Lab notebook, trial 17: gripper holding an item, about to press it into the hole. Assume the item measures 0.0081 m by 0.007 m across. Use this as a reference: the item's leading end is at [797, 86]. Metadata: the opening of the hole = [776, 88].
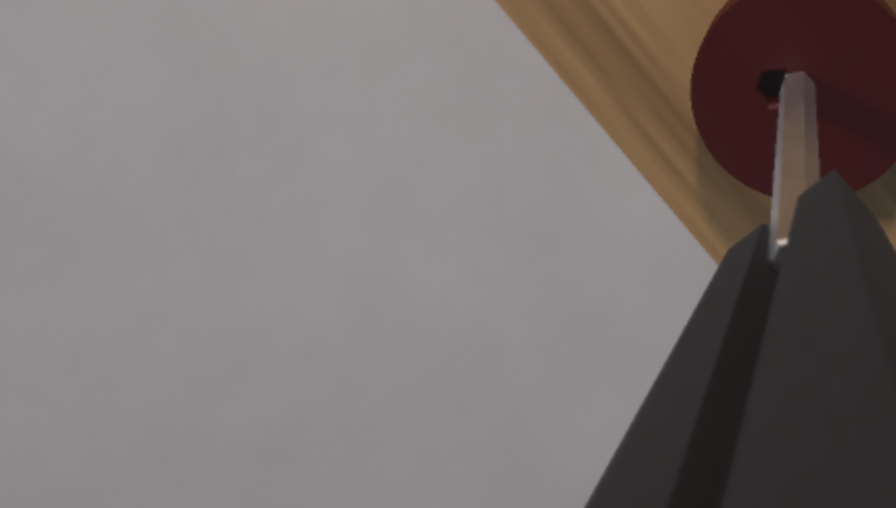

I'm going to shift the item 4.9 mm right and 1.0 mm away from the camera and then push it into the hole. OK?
No. That move goes the wrong way. Roll the item 3° clockwise, as seen from its back end. Move the item 4.9 mm left and 1.0 mm away from the camera. Then push it straight in.

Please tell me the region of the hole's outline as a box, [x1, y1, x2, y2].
[758, 72, 794, 105]

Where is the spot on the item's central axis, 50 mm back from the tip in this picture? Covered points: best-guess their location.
[796, 169]

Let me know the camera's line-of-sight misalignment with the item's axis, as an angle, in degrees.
17°

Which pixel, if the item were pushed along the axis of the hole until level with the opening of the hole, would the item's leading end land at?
[797, 85]

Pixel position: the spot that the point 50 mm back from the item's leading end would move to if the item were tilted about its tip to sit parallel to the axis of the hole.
[796, 168]

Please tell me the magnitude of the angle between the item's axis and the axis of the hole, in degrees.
0°
